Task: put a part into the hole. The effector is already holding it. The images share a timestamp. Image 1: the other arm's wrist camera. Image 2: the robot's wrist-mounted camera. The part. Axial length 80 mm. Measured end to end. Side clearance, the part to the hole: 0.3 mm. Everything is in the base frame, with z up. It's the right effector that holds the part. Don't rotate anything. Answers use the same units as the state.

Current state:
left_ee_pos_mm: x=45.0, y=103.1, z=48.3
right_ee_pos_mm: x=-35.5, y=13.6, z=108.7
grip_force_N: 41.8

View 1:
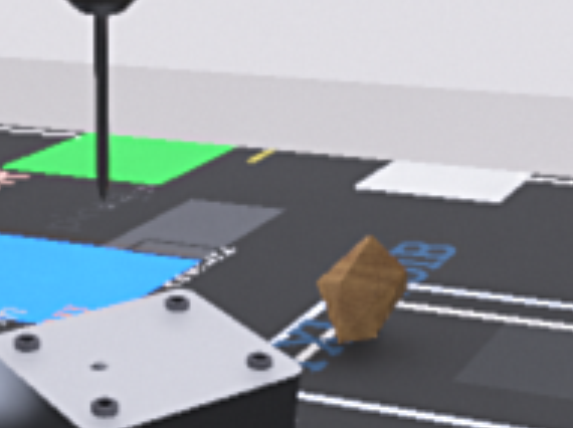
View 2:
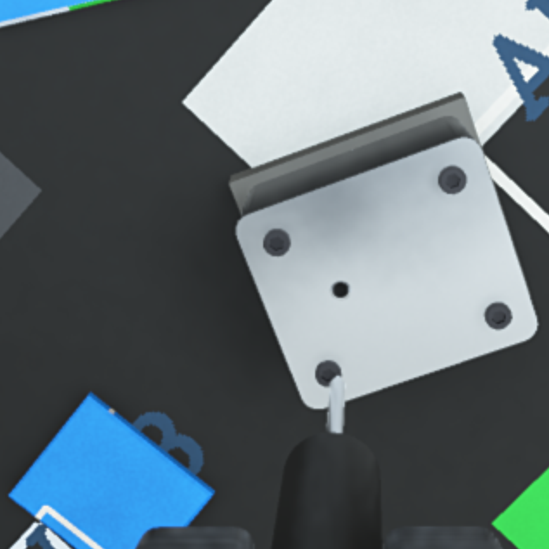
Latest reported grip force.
41.8 N
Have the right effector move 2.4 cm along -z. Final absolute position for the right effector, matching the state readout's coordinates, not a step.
x=-35.5, y=13.6, z=84.7
